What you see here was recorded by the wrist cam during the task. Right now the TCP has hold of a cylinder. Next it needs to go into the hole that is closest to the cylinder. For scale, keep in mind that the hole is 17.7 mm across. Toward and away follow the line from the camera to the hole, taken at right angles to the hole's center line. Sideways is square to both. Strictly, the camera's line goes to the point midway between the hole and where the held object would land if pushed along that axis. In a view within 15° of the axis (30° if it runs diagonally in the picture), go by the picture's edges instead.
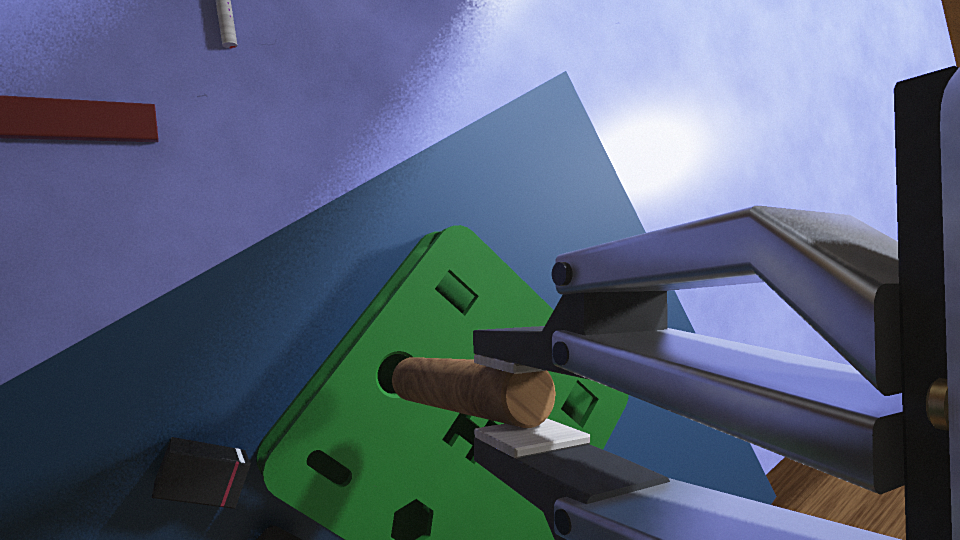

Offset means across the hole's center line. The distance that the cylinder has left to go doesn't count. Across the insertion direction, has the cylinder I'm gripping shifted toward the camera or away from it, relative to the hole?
It has shifted toward the camera.
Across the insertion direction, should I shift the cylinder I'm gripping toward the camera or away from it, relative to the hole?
I should shift it away from the camera.
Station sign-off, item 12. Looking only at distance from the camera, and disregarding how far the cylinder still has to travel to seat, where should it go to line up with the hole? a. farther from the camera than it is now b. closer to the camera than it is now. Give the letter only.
a
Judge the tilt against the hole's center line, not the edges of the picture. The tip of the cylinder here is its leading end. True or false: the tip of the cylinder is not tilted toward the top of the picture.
True
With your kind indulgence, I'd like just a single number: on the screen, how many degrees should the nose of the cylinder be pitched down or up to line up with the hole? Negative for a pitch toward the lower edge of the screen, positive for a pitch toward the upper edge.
+4°
